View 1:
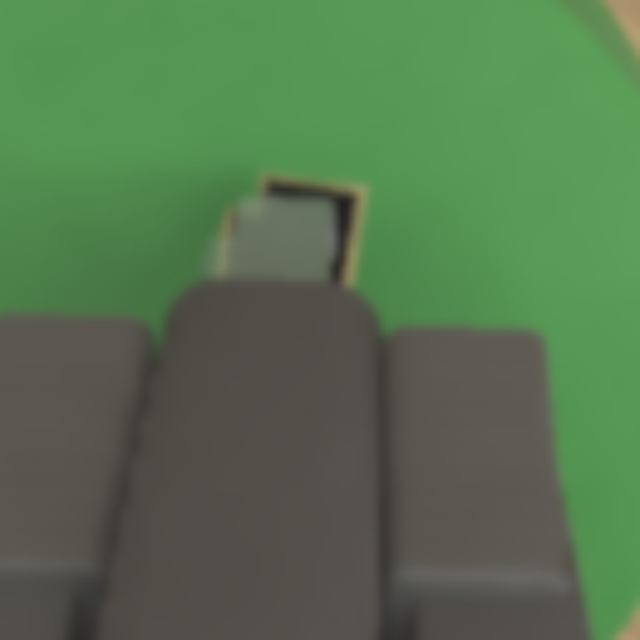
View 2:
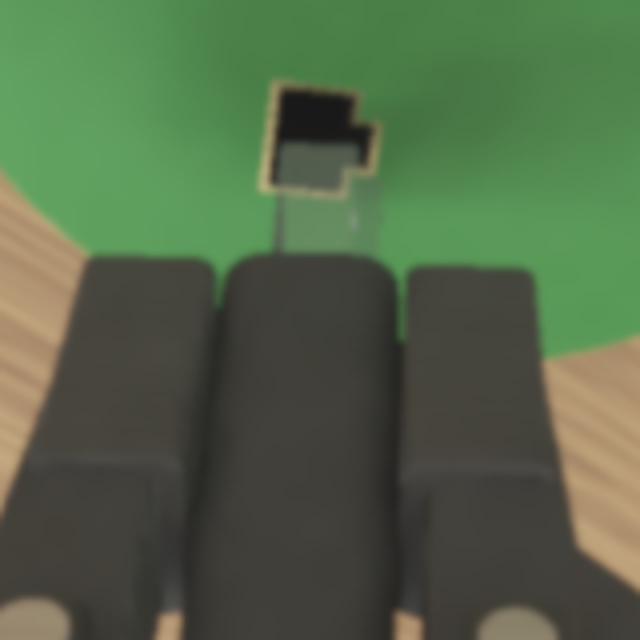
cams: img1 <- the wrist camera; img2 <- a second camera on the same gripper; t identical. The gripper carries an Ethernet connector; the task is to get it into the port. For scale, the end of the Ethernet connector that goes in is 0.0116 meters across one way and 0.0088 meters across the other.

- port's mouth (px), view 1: (302, 255)
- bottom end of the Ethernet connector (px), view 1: (285, 267)
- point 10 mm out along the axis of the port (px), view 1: (296, 321)
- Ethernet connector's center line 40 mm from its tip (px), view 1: (247, 607)
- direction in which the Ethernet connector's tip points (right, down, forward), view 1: [-0.03, -0.46, 0.89]
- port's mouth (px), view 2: (310, 141)
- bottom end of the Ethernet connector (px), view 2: (319, 193)
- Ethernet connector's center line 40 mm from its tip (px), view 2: (295, 565)
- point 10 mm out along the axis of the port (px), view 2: (304, 214)
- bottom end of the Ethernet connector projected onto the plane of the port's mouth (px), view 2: (322, 155)
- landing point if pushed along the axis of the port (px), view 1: (288, 235)

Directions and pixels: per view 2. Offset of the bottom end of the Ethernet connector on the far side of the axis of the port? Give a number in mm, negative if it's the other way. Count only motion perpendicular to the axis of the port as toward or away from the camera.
1.6

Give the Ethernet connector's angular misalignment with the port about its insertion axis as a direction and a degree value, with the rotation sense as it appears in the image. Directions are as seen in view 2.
anticlockwise 7 deg

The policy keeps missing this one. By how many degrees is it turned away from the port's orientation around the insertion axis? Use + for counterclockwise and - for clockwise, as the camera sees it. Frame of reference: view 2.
7°
